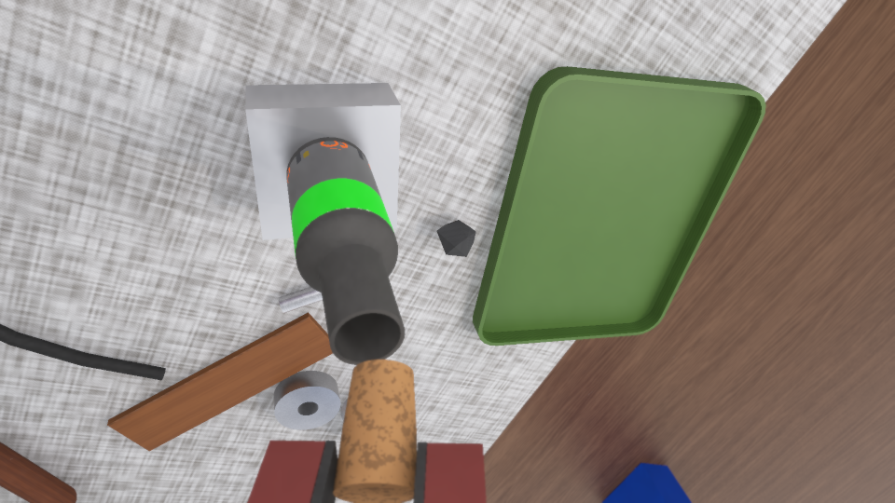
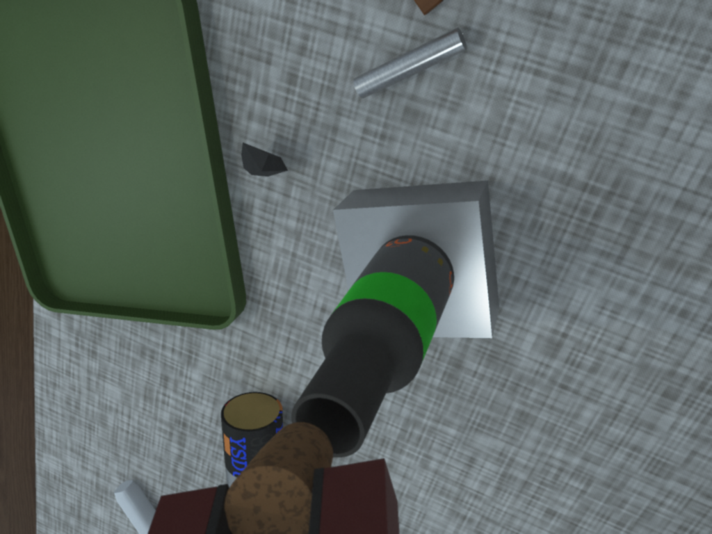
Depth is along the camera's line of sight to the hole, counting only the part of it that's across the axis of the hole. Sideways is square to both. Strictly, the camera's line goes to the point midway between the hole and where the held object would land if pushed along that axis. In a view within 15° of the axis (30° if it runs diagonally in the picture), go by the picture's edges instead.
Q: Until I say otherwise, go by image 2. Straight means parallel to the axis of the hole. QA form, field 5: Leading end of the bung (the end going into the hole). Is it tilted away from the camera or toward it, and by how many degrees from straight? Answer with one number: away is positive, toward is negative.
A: 22°

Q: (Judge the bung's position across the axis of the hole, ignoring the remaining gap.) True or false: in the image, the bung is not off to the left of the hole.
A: False

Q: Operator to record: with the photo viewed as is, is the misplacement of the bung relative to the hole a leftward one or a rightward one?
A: Leftward

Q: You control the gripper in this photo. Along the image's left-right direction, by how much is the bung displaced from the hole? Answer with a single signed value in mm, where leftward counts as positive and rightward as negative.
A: +2.4 mm
